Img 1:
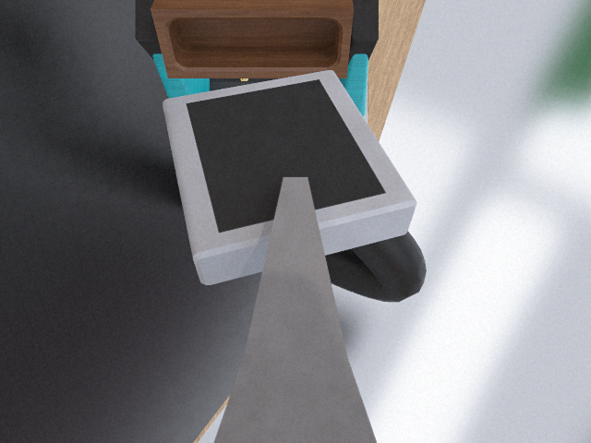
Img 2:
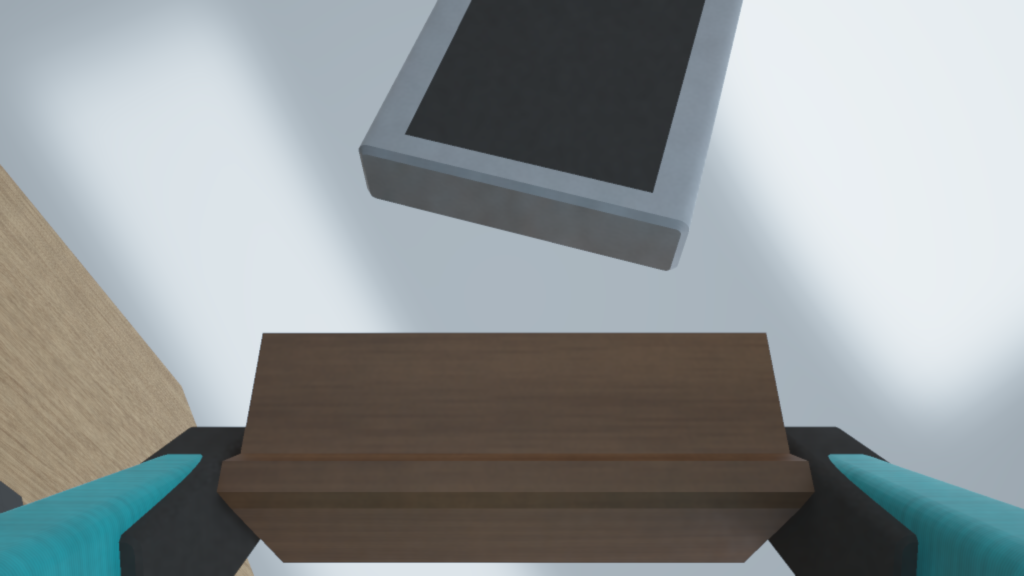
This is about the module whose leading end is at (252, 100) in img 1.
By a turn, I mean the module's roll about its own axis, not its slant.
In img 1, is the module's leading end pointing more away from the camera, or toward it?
away
